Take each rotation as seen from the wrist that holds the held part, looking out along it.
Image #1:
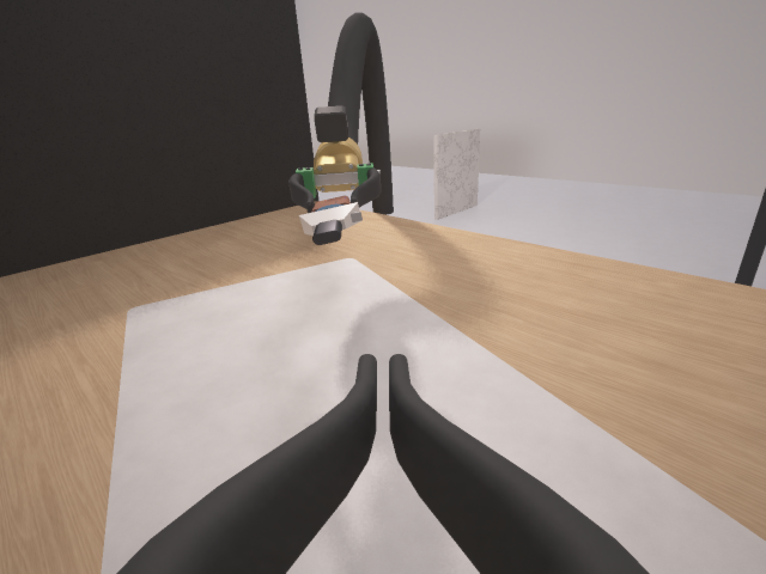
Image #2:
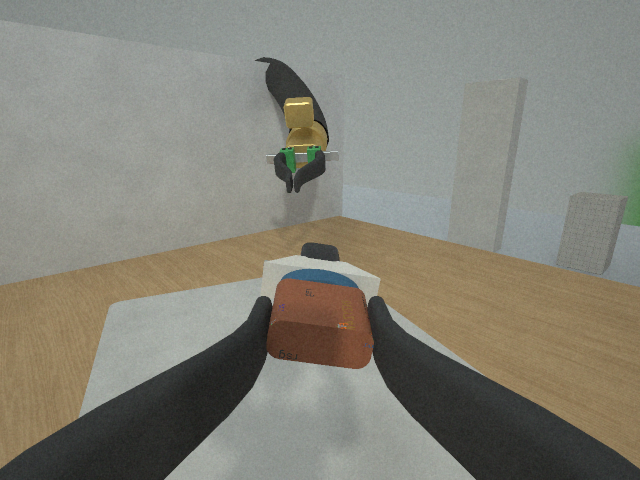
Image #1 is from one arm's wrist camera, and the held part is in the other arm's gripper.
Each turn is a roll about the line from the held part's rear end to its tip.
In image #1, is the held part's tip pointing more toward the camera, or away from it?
Toward
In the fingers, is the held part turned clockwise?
Yes
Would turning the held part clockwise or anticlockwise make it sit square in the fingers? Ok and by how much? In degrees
Anticlockwise, 8.6°
